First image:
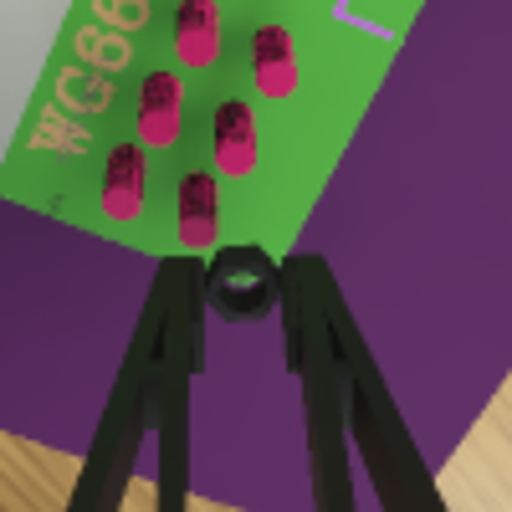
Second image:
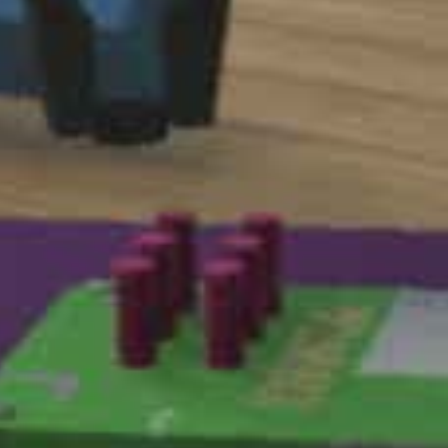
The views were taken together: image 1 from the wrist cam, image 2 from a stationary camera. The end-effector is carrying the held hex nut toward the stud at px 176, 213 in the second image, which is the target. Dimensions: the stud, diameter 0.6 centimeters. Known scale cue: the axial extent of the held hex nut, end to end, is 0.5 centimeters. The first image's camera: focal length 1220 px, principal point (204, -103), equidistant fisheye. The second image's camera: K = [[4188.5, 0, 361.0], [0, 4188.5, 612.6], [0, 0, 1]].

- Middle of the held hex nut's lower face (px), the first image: (241, 271)
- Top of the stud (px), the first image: (197, 232)
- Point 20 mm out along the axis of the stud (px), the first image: (197, 309)
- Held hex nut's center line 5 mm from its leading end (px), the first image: (242, 293)
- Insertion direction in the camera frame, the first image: [0.00, -0.27, 0.96]
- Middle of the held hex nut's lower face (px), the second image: (131, 140)
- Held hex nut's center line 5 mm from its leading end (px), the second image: (128, 104)
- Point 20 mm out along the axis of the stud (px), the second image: (172, 72)
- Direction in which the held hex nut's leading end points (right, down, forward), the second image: [0.04, 0.96, 0.29]
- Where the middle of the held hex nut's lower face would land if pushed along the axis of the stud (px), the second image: (133, 217)
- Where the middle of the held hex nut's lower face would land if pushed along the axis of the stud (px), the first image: (239, 231)
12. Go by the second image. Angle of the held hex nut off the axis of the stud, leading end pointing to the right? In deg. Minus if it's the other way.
+2
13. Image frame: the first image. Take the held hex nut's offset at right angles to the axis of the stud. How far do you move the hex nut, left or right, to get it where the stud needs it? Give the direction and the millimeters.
6.1 mm left
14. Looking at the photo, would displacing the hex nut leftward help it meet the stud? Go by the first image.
Yes
